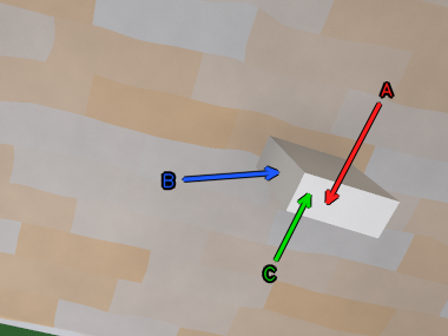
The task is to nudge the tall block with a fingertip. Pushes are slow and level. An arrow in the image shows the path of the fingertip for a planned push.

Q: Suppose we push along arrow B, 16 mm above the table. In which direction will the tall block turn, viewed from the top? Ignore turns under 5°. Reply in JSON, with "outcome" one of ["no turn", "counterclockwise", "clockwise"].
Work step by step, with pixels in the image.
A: The push goes from [184, 179] to [276, 172].
In the image, it goes mostly right.
The center of mass is at [318, 182]. Projected to the push's height, it's at [307, 170].
The push's line passes through the center of mass.
Pushing right, through the center of mass, slides it with almost no turn.
Answer: {"outcome": "no turn"}
